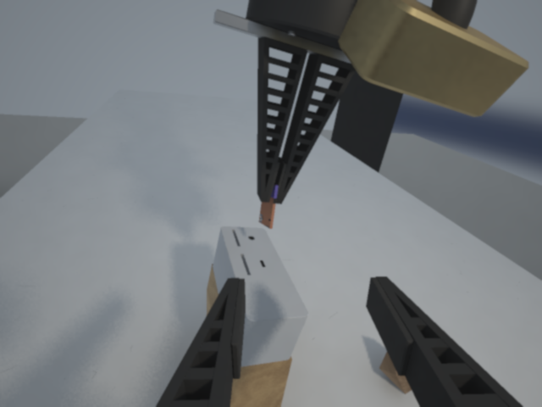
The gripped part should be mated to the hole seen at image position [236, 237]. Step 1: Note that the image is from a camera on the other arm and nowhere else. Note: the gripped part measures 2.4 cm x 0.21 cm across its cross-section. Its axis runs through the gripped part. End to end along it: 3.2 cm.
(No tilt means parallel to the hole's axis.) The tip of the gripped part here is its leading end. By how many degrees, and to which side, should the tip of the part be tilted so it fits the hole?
7° to the left

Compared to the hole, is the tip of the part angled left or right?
Right.

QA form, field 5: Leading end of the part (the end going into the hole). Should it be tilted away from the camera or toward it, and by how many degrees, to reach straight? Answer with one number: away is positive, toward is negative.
19°

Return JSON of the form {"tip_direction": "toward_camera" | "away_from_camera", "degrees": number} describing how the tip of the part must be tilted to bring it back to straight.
{"tip_direction": "away_from_camera", "degrees": 19}

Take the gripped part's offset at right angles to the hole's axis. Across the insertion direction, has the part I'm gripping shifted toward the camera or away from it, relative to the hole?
It has shifted toward the camera.

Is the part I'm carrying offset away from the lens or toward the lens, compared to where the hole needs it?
It's offset toward the lens.

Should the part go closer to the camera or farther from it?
Farther

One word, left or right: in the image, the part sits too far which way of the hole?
right

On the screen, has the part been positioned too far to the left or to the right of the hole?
It has been positioned too far to the right.

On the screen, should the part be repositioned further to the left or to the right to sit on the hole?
It should be repositioned further to the left.
